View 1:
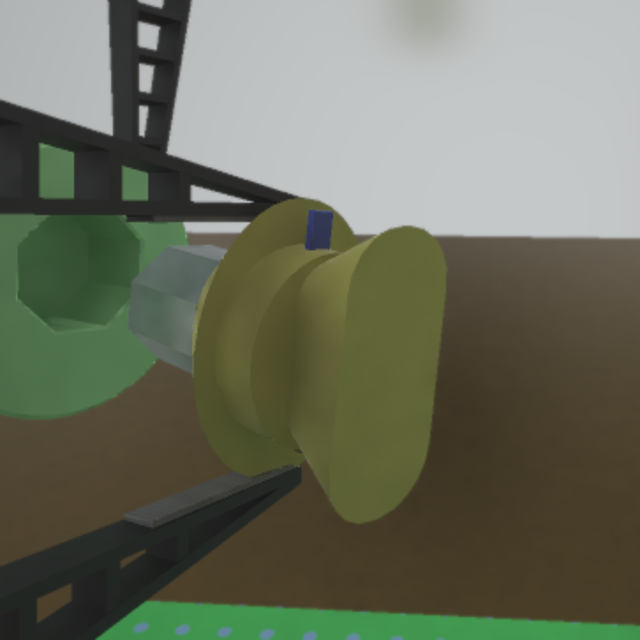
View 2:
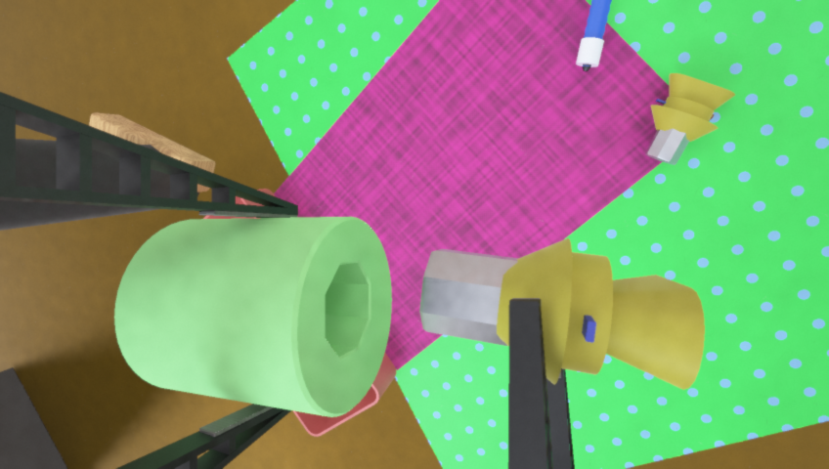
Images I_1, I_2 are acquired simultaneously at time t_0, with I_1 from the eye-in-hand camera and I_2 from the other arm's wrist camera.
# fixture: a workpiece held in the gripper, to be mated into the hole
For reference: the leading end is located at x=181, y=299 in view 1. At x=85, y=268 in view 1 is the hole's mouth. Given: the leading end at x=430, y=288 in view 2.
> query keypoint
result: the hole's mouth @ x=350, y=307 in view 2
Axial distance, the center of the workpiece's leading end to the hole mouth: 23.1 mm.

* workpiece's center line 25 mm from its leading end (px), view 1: x=256, y=326
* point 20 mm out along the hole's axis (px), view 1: x=145, y=276
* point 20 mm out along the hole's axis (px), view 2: x=414, y=312
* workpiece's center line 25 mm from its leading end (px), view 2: x=521, y=302
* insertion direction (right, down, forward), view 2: [-0.94, 0.00, 0.35]
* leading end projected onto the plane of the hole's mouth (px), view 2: x=358, y=284
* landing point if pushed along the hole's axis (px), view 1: x=111, y=288
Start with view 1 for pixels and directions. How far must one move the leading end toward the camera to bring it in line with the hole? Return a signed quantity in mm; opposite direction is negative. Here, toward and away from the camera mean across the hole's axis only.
7.0
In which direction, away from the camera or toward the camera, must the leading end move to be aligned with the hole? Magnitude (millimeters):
7.0 mm toward
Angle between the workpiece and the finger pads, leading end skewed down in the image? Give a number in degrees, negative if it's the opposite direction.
-7
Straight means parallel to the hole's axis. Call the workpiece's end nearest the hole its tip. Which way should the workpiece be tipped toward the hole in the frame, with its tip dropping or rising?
dropping
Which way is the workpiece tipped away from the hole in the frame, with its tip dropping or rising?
rising
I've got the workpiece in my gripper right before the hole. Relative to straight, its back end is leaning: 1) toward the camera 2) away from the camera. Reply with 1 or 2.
1
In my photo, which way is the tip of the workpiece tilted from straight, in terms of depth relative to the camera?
Away from the camera
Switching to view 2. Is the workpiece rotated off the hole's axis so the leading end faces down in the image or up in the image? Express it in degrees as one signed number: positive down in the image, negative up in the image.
-6
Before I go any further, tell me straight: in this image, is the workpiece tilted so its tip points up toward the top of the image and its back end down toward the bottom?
Yes
